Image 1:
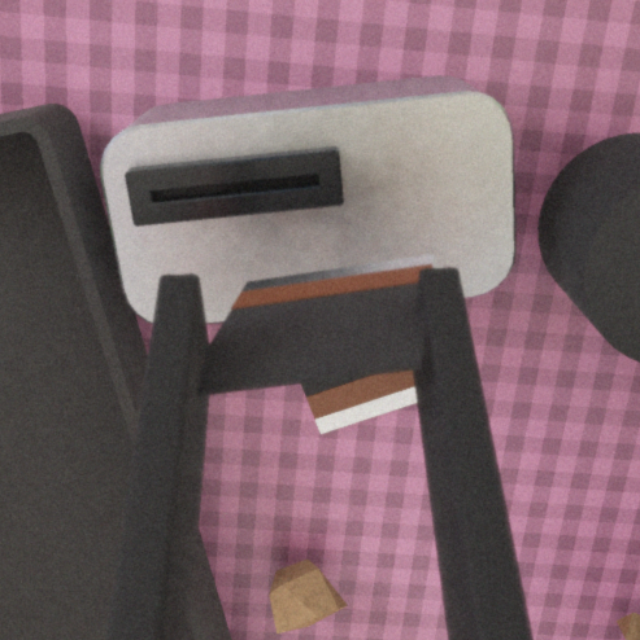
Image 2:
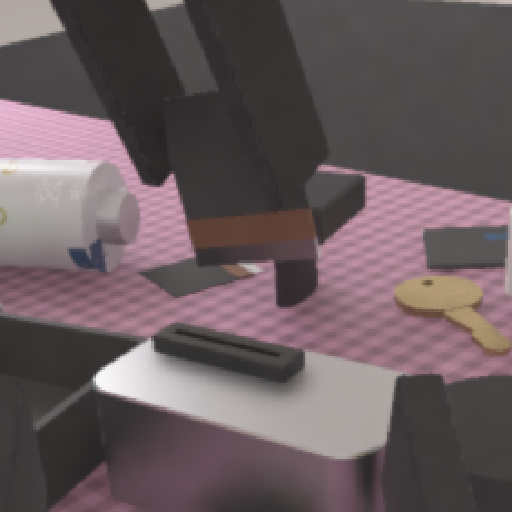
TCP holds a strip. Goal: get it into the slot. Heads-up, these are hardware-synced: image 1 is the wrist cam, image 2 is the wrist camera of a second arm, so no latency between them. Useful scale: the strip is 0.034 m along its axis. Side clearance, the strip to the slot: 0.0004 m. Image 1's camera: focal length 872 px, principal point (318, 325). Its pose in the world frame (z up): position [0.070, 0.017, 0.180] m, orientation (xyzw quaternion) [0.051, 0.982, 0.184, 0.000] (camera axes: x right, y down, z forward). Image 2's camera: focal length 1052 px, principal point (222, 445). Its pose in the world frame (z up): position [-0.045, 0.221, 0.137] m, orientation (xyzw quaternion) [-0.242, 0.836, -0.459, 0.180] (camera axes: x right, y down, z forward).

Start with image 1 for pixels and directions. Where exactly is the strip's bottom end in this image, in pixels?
(338, 271)
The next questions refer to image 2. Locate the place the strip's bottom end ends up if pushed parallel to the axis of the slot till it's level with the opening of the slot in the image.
(264, 372)
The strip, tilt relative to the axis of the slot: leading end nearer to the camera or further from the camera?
Nearer
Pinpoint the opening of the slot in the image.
(225, 342)
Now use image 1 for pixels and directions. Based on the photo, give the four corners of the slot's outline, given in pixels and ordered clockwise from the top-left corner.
(149, 192), (318, 175), (319, 186), (151, 203)
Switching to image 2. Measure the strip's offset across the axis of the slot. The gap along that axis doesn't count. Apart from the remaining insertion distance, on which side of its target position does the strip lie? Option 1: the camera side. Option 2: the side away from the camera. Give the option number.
1
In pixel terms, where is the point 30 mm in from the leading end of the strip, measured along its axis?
(220, 112)
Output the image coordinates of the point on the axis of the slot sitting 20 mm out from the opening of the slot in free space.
(218, 259)
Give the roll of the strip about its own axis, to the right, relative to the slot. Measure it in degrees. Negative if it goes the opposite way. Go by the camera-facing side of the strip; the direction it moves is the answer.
6
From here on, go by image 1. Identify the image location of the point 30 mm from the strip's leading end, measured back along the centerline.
(303, 364)
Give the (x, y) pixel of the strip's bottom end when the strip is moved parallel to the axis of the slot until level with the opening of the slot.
(333, 227)
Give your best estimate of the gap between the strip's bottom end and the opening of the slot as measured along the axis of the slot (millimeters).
25.0 mm
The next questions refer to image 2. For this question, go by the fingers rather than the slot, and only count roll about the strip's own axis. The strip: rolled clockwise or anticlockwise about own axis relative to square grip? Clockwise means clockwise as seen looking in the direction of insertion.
Anticlockwise
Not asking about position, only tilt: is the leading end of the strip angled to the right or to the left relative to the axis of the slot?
Right
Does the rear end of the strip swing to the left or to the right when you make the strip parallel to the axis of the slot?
Right
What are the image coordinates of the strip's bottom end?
(257, 261)
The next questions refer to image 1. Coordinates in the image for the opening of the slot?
(234, 189)
